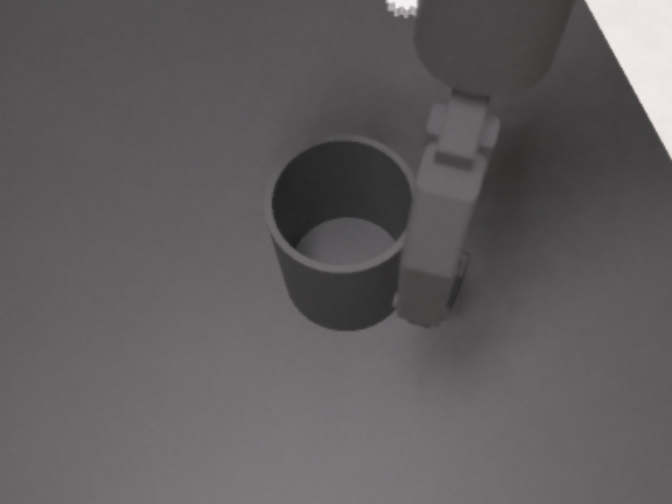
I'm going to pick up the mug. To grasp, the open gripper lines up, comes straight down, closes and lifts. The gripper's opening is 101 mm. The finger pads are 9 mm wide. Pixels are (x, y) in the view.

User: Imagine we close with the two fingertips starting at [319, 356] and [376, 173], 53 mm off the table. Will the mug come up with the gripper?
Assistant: Yes
